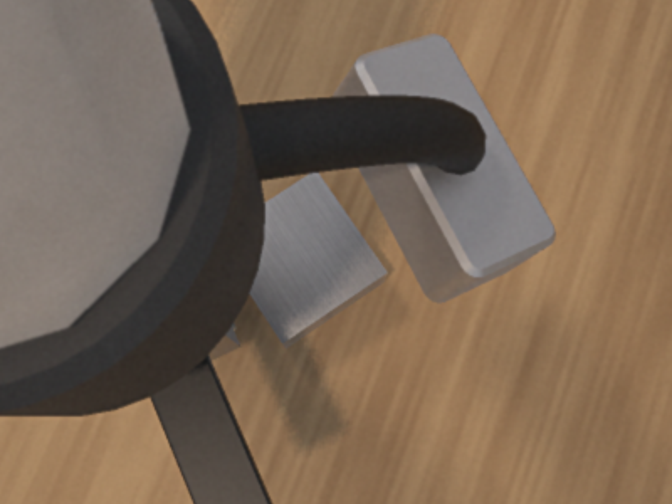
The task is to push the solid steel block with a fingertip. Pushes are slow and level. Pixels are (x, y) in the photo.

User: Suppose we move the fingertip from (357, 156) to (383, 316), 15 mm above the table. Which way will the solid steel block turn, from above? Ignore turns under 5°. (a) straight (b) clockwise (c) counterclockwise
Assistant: b
